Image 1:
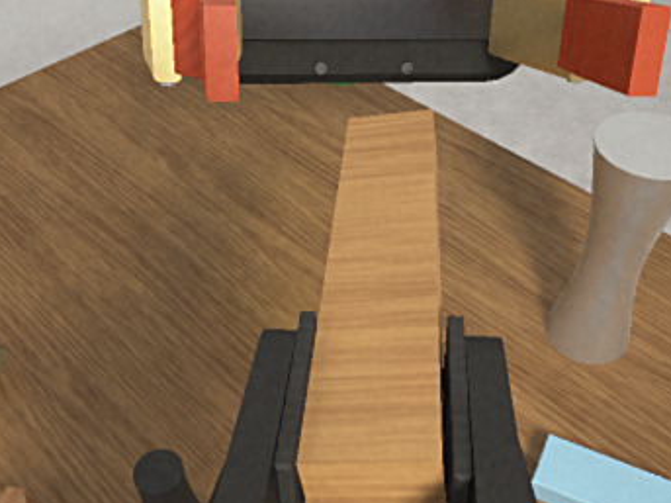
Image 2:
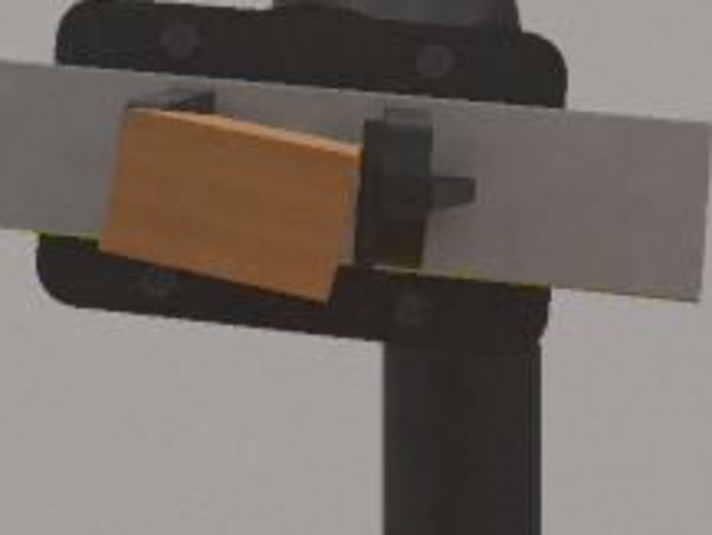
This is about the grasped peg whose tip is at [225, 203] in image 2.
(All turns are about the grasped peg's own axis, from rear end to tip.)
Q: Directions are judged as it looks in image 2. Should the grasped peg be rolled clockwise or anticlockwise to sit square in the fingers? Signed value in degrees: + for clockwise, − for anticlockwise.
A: -6.6

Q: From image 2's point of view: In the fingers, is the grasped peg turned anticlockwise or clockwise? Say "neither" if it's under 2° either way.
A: clockwise

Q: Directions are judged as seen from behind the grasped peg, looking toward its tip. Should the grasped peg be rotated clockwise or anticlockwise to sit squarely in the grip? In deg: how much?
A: clockwise, 6.6°
